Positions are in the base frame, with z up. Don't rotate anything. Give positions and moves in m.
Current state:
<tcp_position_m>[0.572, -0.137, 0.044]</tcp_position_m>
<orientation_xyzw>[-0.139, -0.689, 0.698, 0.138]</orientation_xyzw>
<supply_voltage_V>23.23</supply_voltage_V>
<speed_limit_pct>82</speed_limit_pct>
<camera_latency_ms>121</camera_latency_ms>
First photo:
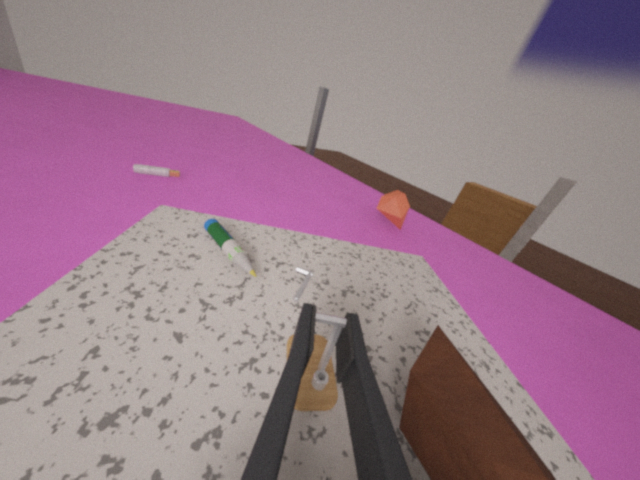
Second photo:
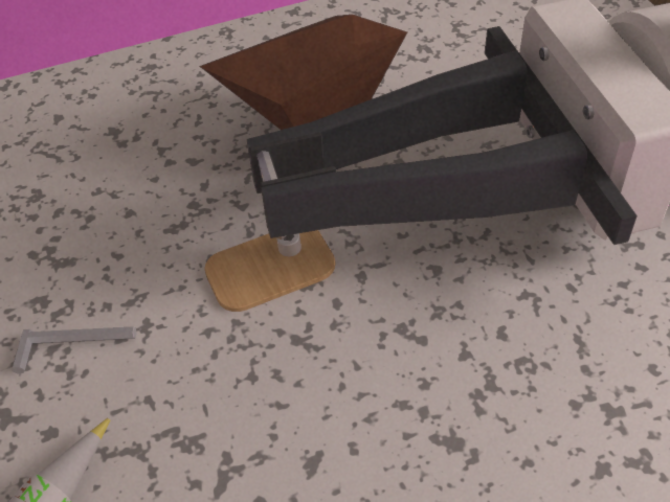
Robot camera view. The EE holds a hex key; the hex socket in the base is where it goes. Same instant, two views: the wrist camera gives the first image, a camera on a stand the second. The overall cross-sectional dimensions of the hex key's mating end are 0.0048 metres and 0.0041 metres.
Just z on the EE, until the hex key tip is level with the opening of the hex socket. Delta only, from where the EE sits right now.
[0.000, 0.000, -0.002]
